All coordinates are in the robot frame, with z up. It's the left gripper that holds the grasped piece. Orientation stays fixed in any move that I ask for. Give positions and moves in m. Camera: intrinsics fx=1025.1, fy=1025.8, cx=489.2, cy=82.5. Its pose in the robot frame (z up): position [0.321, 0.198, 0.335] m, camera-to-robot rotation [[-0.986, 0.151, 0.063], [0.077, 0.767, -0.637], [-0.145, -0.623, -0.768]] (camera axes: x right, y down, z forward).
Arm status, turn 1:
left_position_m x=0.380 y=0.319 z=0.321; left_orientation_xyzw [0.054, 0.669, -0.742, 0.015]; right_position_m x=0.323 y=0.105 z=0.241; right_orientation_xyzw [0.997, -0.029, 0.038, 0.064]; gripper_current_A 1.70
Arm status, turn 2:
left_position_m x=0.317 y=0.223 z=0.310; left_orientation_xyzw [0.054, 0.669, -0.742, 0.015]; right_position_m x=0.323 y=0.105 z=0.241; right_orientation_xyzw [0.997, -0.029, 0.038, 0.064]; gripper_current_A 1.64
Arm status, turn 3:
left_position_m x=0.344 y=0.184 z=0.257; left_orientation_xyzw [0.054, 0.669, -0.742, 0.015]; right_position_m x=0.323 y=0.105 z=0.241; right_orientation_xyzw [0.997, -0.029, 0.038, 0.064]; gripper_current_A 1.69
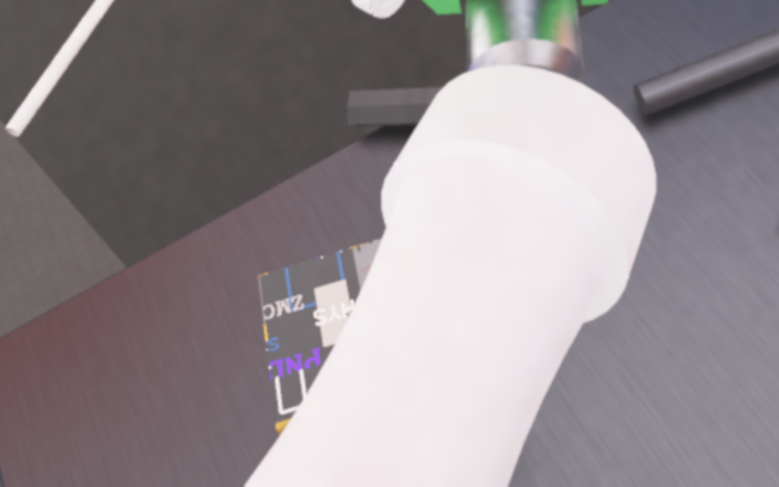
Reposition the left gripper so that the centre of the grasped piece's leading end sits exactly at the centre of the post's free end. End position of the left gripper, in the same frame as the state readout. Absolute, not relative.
x=0.344 y=0.172 z=0.254

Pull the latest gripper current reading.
1.69 A
